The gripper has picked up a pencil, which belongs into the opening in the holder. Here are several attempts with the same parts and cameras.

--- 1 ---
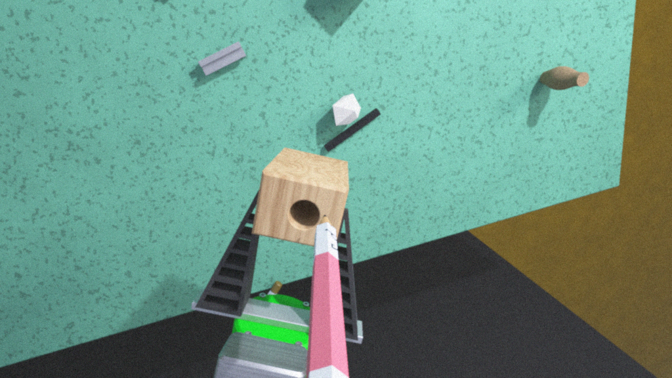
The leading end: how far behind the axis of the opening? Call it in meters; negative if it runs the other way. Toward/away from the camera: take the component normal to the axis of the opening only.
-0.0059
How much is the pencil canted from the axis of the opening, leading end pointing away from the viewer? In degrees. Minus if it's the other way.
2
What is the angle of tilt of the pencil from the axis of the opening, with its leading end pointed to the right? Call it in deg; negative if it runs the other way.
-3
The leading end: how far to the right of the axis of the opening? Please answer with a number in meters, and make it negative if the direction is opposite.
0.0114

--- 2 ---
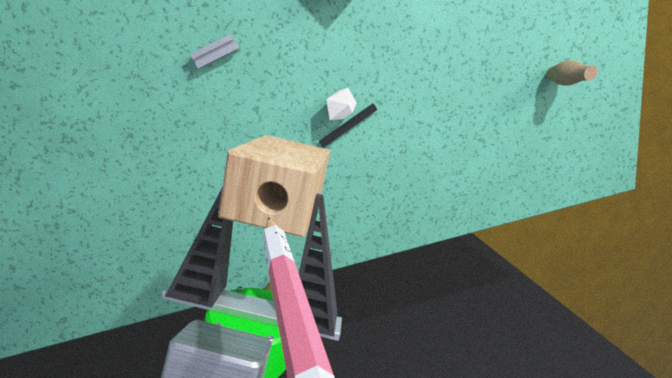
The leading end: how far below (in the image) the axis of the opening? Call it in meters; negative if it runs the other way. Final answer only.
0.0100
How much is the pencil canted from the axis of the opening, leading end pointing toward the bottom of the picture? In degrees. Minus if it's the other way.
0
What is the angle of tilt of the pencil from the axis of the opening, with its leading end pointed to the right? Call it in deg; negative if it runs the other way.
-19
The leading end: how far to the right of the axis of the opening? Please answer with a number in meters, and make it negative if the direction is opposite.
-0.0006

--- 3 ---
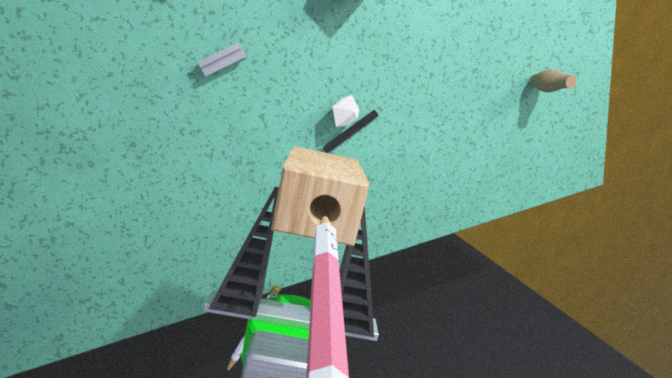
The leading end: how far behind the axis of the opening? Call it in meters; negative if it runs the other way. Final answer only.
0.0000
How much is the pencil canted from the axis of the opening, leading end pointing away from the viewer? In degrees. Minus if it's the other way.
0
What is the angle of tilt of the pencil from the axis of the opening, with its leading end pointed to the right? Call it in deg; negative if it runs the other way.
0
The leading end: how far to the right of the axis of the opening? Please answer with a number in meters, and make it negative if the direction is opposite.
0.0000

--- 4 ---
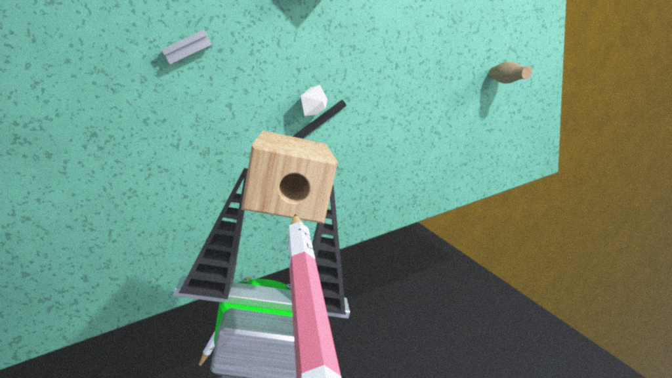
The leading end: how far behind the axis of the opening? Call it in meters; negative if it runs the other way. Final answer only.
0.0104
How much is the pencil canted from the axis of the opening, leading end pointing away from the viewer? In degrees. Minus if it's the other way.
0
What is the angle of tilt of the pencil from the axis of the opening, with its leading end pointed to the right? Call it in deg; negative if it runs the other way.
-2
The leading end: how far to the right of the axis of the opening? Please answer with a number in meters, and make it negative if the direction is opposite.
0.0001

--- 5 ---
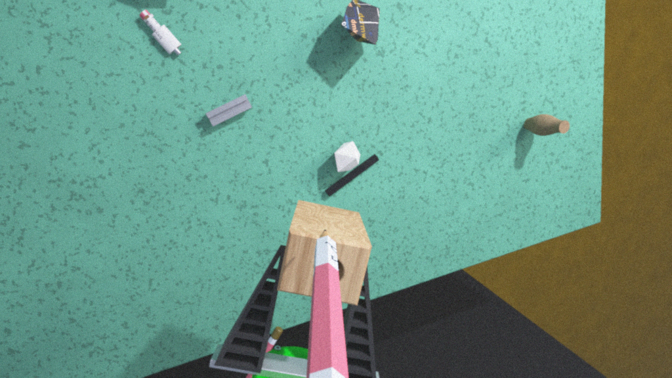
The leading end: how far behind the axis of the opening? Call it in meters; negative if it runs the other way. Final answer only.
-0.0289
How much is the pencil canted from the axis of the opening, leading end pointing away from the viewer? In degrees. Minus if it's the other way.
0
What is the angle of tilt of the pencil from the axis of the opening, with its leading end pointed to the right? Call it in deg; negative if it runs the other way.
0
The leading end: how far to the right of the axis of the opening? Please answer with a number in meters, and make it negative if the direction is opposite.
-0.0016

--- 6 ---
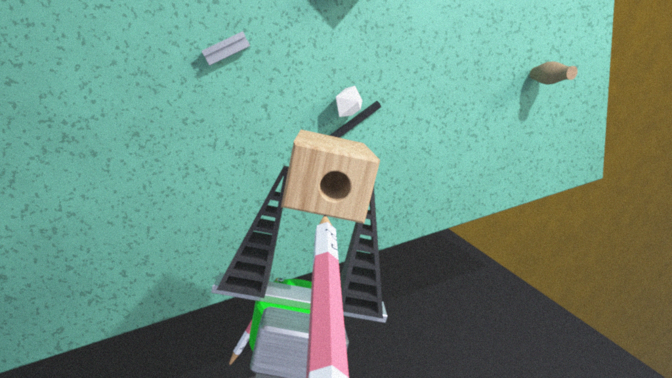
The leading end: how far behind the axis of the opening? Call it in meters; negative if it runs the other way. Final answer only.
0.0128
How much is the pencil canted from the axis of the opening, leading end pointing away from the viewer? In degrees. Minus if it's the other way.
-1
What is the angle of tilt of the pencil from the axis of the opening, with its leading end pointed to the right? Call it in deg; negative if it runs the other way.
1
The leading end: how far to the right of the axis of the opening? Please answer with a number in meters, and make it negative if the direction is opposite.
-0.0074

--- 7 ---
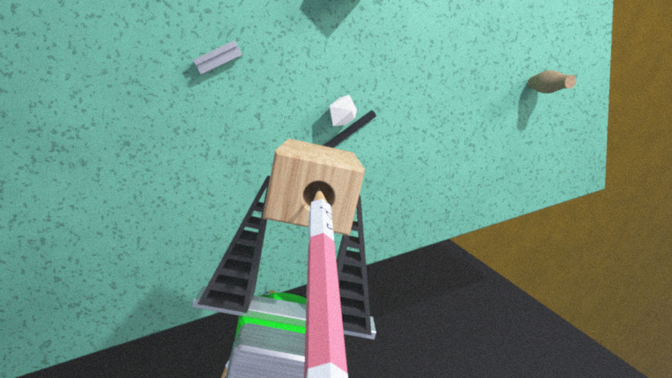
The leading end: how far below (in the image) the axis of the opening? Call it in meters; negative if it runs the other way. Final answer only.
-0.0051
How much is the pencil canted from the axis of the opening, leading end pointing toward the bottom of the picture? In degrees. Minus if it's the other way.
-9
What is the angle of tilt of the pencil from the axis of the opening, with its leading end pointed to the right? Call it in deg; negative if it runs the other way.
-1
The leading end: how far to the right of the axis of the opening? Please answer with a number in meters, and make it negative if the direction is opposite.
0.0004

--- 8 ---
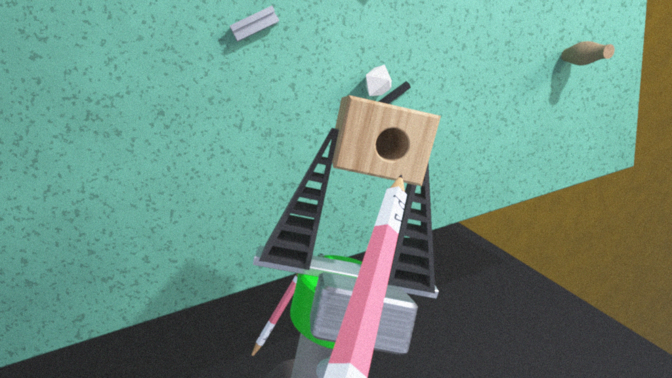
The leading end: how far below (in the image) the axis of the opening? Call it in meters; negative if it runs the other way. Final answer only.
0.0147
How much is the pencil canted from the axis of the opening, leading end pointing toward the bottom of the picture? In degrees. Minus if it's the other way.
-12
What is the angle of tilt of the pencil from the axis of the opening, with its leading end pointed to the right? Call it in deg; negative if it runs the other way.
17
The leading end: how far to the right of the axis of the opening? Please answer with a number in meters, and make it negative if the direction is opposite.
0.0033
